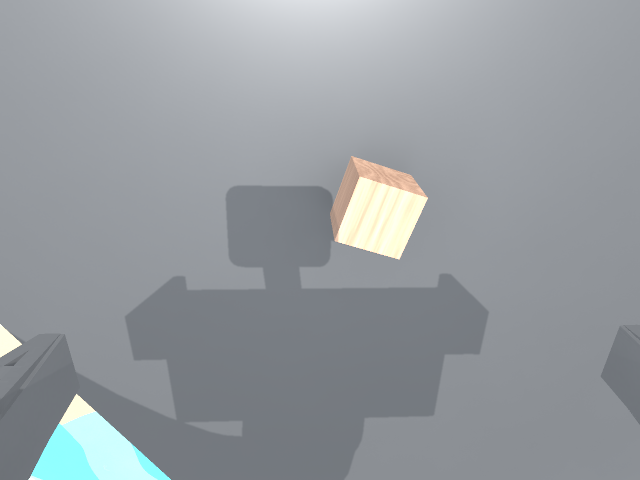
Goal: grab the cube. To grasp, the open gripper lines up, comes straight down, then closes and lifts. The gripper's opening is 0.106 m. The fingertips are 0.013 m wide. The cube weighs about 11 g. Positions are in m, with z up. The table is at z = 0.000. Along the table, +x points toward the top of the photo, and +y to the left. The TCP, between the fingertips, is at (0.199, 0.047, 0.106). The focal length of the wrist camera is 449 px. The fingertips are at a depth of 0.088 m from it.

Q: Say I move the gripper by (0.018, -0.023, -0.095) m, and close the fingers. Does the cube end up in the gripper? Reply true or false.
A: false

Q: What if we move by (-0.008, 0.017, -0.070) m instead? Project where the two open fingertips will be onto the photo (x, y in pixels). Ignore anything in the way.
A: (120, 240) and (430, 238)

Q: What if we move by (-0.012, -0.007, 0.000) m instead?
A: (123, 407) and (625, 395)

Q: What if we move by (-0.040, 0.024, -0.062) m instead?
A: (109, 332) and (408, 328)
